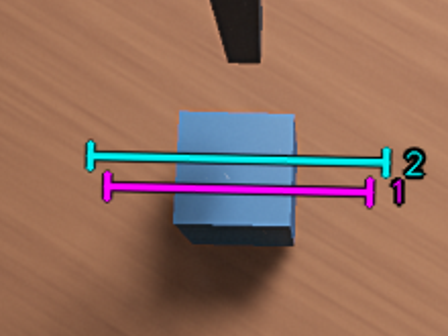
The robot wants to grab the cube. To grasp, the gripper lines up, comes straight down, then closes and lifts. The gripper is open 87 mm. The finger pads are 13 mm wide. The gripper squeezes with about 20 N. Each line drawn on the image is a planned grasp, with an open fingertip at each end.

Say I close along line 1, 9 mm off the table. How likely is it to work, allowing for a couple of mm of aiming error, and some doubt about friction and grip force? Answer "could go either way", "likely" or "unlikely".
likely
